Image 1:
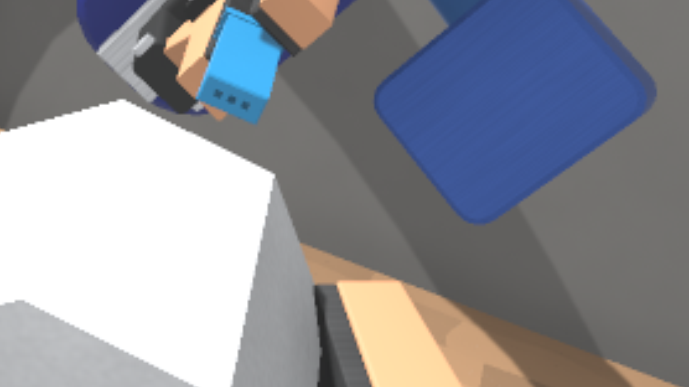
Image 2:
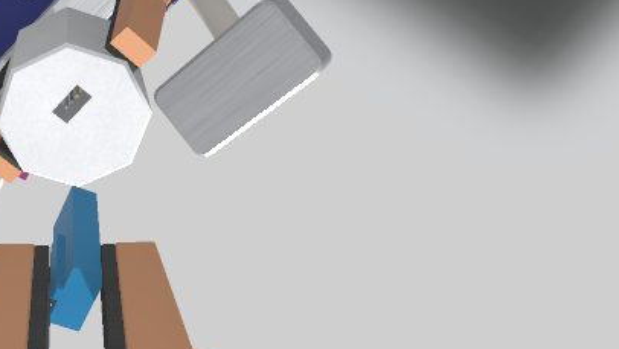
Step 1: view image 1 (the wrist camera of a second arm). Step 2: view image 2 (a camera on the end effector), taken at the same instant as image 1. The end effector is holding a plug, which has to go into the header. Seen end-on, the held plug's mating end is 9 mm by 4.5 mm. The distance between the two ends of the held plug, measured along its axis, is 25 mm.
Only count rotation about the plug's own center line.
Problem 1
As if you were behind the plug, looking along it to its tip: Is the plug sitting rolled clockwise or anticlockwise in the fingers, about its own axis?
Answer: Clockwise

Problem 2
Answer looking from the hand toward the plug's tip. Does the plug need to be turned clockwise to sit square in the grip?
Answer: No
